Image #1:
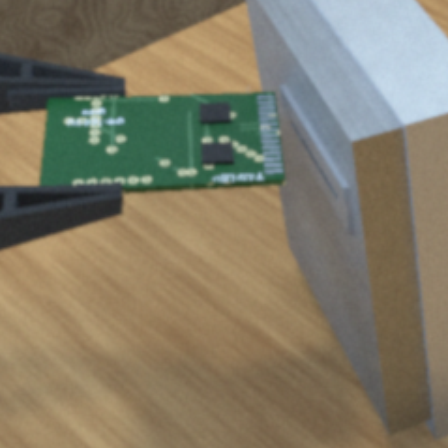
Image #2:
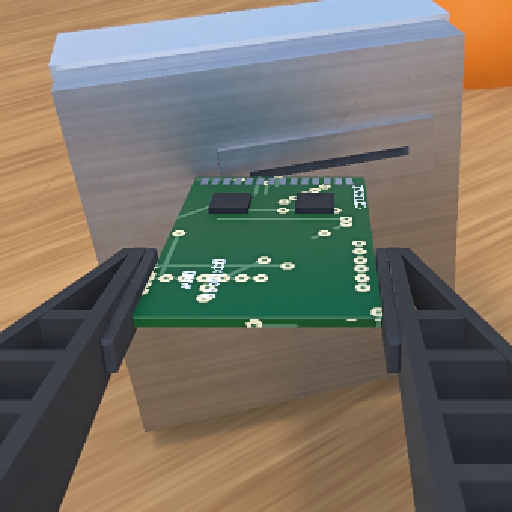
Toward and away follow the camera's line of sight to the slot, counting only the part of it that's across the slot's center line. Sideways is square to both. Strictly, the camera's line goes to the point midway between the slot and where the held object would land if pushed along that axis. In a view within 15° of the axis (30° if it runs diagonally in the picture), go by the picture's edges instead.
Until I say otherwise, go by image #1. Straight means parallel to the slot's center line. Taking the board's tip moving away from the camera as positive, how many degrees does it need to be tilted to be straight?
6°
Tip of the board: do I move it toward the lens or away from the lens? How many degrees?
Away from the lens, 6°
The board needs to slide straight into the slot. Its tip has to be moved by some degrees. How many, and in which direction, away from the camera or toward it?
6 degrees, away from the camera.
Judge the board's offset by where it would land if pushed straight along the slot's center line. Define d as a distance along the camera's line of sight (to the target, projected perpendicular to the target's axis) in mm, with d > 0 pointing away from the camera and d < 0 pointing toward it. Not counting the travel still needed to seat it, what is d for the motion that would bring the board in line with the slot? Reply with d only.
-8
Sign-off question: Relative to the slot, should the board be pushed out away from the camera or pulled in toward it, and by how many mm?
In toward the camera, 8 mm
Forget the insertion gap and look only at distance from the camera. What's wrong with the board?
Too far from the camera.
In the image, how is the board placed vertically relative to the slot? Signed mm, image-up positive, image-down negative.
+6 mm
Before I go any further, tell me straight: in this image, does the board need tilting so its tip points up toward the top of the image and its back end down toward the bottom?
Yes
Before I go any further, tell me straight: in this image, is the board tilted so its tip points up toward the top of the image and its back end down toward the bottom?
No
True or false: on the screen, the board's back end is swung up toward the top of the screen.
True
